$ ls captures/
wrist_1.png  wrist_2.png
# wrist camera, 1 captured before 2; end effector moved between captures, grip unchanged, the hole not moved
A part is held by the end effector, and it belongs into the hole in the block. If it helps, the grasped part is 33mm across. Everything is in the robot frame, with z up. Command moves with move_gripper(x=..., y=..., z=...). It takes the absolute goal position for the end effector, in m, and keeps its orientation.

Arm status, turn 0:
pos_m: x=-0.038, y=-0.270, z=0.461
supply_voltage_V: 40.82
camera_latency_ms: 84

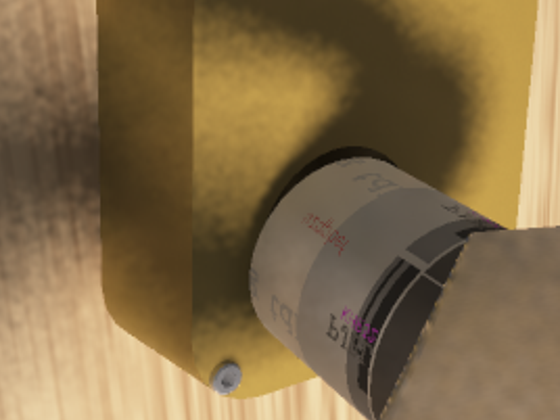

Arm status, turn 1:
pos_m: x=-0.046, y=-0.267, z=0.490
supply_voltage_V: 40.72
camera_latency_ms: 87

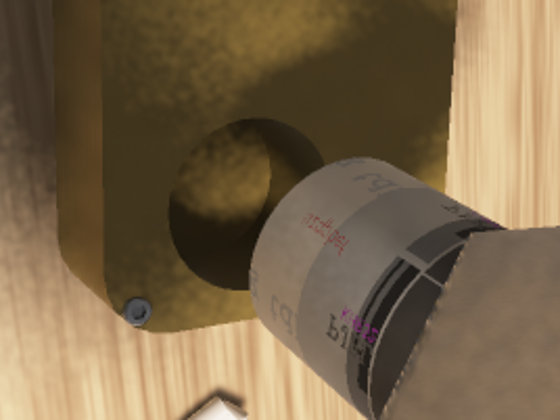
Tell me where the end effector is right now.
x=-0.046, y=-0.267, z=0.490
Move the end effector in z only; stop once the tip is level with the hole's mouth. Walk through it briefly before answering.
Now at x=-0.046, y=-0.267, z=0.490
Move by x=0.000, y=0.000, z=-0.033
x: -0.046 + 0.000 = -0.046
y: -0.267 + 0.000 = -0.267
z: 0.490 - 0.033 = 0.457
Answer: move_gripper(x=-0.046, y=-0.267, z=0.457)
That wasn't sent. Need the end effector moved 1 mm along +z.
move_gripper(x=-0.046, y=-0.267, z=0.491)
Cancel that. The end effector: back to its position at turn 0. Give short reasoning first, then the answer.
Now at x=-0.046, y=-0.267, z=0.490
Move by x=0.008, y=-0.003, z=-0.029
x: -0.046 + 0.008 = -0.038
y: -0.267 - 0.003 = -0.270
z: 0.490 - 0.029 = 0.461
Answer: move_gripper(x=-0.038, y=-0.270, z=0.461)
